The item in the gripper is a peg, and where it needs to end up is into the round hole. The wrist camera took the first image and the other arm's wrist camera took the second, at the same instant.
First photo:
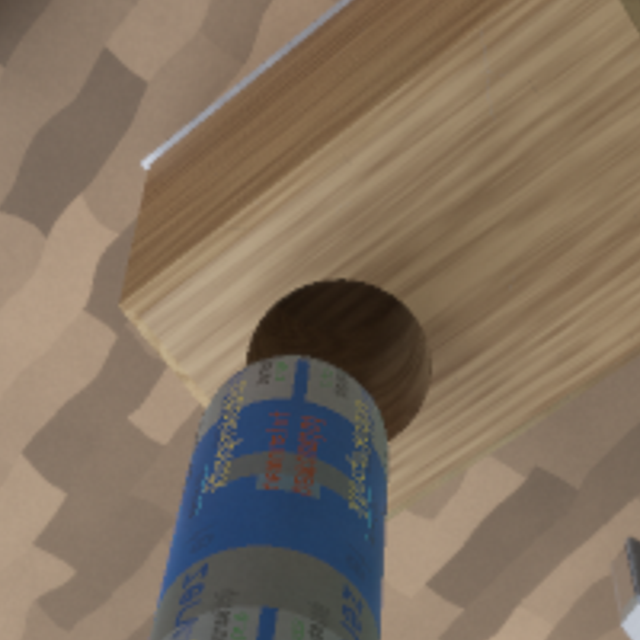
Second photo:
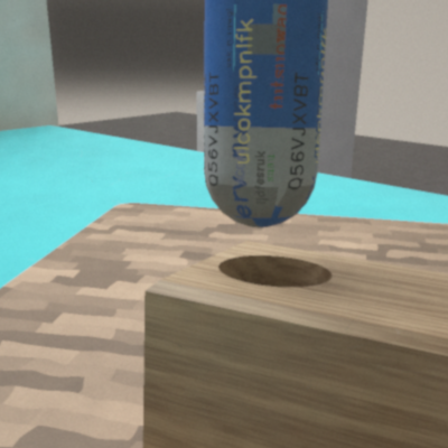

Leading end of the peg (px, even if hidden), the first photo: (297, 412)
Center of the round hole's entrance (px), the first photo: (338, 370)
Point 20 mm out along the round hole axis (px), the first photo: (340, 445)
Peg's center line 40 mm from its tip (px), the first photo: (273, 589)
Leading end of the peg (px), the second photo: (258, 225)
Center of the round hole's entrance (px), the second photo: (275, 269)
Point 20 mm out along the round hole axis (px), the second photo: (283, 170)
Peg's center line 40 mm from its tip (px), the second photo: (265, 12)
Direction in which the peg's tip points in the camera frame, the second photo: [-0.02, 0.96, 0.29]
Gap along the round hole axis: 8.2 mm
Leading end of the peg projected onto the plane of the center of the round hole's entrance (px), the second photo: (255, 264)
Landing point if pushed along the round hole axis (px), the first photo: (298, 383)
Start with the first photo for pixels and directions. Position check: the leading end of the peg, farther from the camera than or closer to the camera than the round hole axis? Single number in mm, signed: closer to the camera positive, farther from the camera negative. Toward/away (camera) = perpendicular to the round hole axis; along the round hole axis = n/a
-1.7
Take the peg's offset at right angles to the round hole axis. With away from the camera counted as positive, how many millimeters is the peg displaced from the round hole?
1.7 mm
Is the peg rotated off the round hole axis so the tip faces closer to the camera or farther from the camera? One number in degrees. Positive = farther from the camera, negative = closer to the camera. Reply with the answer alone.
-1
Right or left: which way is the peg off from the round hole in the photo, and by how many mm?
Left, 5.0 mm
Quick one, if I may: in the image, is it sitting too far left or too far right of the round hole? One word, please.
left
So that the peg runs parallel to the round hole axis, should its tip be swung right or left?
Left
